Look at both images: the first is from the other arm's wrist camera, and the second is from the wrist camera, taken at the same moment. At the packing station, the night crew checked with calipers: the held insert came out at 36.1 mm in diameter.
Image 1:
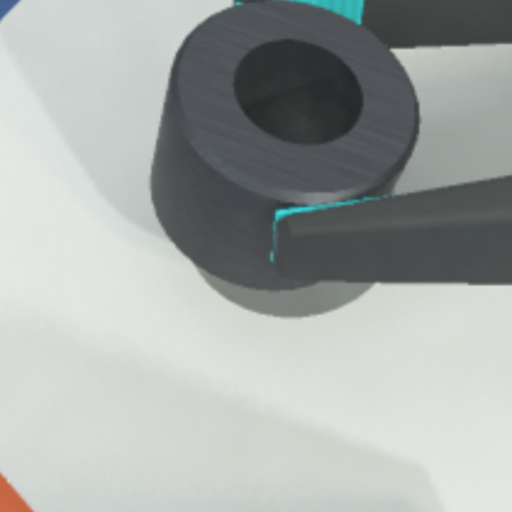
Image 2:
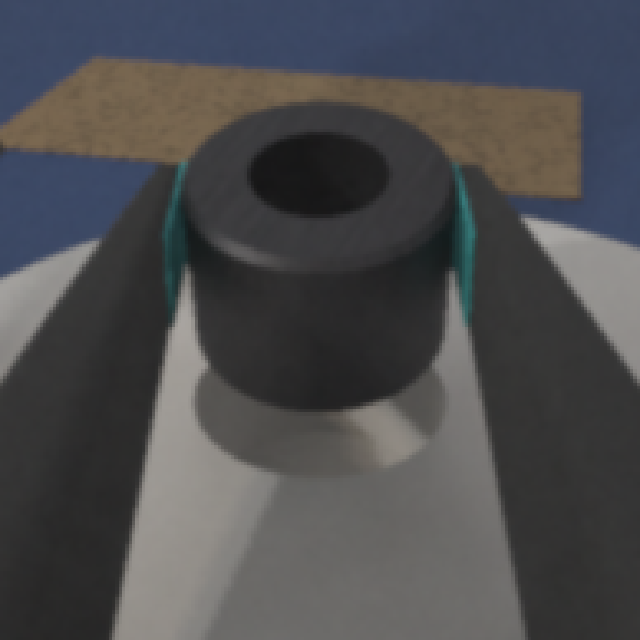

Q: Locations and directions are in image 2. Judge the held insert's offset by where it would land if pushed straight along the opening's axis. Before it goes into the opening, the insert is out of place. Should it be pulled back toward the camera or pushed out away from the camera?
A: Pulled back
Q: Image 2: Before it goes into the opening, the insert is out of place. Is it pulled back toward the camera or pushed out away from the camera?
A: Pushed out
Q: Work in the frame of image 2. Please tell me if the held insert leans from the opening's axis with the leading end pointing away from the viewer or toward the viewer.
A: Away
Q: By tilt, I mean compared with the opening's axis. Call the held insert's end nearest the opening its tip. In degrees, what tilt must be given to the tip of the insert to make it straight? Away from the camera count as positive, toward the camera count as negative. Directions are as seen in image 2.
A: -13°
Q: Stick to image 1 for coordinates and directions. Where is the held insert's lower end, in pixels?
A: [263, 189]
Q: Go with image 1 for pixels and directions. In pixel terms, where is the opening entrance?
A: [291, 218]
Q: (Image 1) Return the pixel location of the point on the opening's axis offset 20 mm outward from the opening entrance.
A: [290, 151]
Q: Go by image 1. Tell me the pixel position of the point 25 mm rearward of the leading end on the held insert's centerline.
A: [297, 93]
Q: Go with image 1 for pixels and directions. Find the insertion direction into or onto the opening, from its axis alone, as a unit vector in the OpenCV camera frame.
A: [0.03, 0.54, 0.84]
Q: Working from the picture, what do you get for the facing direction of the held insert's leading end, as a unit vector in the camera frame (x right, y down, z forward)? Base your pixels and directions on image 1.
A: [-0.20, 0.55, 0.81]
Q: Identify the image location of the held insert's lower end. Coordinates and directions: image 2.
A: [320, 315]
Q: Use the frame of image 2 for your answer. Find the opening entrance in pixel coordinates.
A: [320, 393]
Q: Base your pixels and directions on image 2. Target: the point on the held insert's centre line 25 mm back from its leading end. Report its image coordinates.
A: [318, 176]
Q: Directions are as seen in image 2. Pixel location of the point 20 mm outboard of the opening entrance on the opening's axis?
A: [320, 271]
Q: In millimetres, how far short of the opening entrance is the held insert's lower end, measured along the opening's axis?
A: 10.4 mm
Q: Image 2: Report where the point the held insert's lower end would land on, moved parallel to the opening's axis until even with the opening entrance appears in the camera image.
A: [320, 375]
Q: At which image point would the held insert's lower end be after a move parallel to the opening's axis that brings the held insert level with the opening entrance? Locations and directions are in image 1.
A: [265, 222]
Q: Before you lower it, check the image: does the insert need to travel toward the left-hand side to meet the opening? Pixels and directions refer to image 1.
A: No
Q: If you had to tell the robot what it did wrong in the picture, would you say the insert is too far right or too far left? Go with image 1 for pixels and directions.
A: I'd say it's too far left.
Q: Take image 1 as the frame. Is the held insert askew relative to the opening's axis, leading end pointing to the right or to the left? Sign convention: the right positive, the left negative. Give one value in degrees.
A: -13
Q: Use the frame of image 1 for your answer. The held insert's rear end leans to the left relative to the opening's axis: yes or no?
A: No
